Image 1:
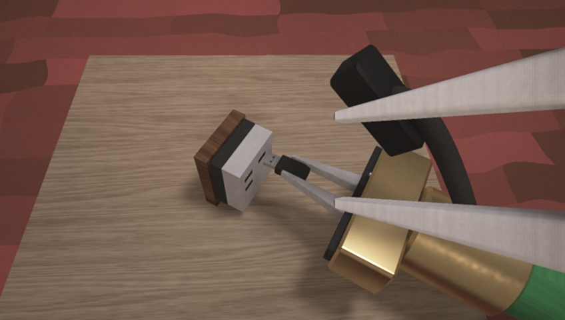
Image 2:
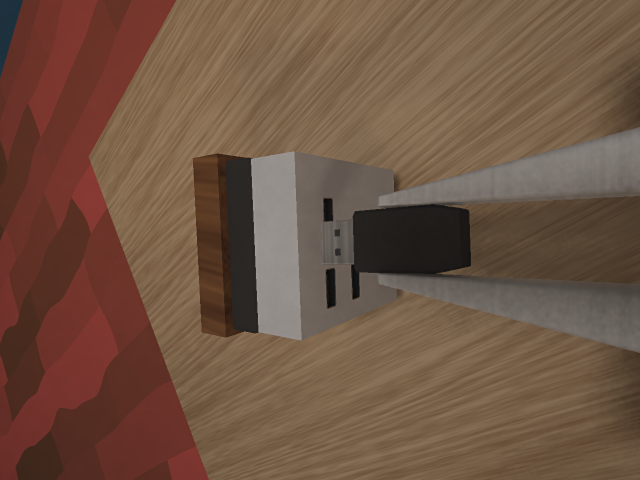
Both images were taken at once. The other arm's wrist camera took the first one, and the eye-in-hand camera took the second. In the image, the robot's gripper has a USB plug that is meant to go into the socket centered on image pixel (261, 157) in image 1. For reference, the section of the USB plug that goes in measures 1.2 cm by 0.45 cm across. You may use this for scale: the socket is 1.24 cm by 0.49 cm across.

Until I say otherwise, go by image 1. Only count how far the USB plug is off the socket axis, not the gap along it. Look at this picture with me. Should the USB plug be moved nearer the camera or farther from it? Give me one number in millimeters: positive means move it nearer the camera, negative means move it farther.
-16.1 mm
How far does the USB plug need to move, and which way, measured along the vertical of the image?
0.9 mm toward the bottom
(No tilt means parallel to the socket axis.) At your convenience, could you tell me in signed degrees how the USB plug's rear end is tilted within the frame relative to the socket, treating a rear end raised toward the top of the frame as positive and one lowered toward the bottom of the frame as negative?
+2°
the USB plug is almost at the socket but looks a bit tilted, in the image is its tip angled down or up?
its tip is angled down.
